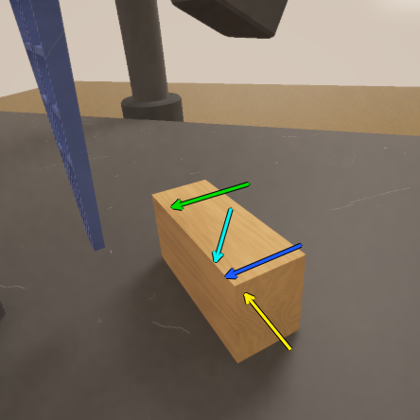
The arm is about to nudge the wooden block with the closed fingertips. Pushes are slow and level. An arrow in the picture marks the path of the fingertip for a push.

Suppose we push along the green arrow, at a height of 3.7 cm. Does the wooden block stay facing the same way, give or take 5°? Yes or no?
No
